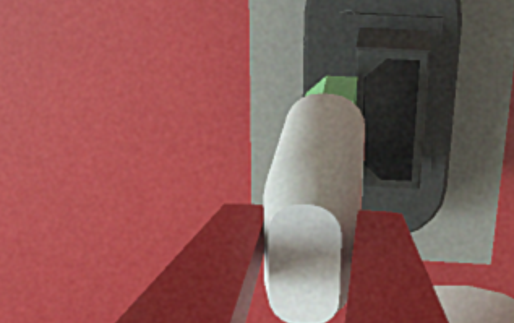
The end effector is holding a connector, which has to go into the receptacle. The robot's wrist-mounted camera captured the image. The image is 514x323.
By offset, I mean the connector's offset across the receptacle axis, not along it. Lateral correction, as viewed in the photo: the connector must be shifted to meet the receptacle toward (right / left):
Right

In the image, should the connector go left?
No

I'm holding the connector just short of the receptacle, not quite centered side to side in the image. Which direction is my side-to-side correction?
Rightward.

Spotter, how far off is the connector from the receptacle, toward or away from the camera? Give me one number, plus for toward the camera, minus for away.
-1.9 mm
